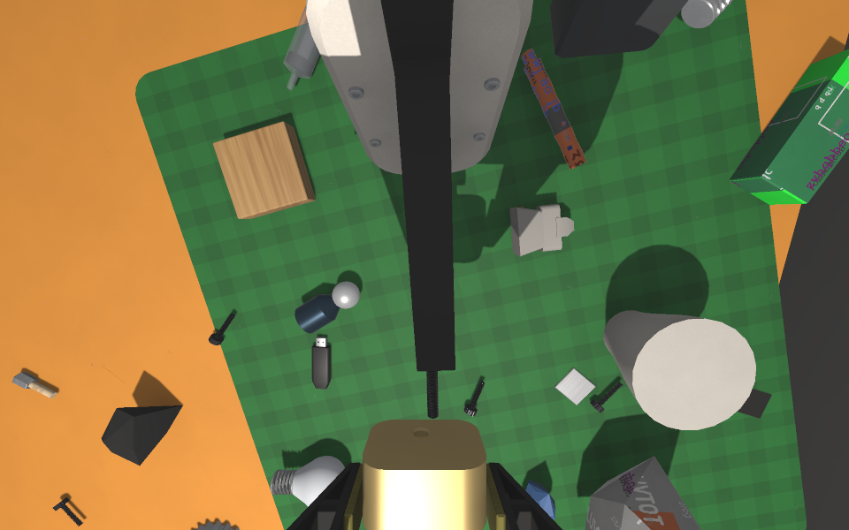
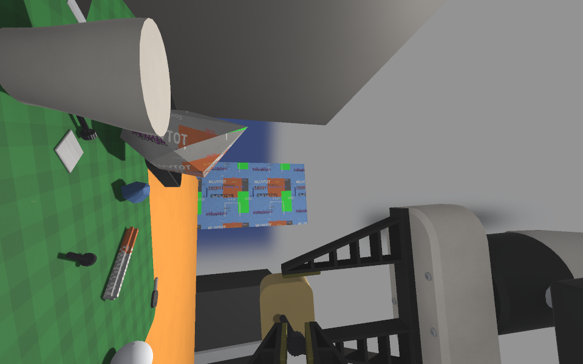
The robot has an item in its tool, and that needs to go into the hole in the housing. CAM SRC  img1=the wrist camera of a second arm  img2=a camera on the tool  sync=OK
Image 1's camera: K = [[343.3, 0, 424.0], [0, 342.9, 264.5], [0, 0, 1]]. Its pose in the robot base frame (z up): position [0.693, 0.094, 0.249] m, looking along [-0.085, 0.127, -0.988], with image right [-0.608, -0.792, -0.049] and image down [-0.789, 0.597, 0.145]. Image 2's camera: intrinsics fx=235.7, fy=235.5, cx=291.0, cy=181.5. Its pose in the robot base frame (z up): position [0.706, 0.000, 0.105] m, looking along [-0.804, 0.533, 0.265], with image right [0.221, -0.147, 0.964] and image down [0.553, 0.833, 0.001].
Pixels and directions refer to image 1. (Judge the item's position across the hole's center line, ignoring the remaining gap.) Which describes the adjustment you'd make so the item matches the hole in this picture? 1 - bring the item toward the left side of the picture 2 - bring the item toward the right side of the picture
1
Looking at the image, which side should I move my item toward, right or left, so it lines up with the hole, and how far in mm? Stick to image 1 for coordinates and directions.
Left, 4.3 mm
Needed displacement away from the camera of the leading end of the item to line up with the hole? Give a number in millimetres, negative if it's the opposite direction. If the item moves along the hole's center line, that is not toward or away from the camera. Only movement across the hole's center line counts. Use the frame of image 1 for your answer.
2.4
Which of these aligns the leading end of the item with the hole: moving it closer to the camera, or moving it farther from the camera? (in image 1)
Farther
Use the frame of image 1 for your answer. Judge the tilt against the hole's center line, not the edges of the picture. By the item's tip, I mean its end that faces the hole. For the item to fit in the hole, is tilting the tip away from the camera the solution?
No
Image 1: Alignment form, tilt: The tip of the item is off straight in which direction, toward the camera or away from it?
The tip is off straight by 10.3° away from the camera.
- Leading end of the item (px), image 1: (433,415)
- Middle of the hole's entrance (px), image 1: (421,432)
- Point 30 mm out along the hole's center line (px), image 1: (421,349)
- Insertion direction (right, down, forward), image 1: [0.00, 1.00, 0.00]
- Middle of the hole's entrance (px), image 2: (277,319)
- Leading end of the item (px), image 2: (282,317)
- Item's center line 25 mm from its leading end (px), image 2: (296,344)
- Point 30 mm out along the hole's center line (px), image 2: (282,352)
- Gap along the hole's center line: 7.1 mm
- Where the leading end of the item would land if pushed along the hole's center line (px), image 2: (281,311)
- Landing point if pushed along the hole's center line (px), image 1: (433,435)
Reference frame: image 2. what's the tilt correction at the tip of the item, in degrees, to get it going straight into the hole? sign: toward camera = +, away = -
-2.4°
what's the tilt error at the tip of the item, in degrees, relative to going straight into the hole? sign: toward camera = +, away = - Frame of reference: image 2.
+2.4°
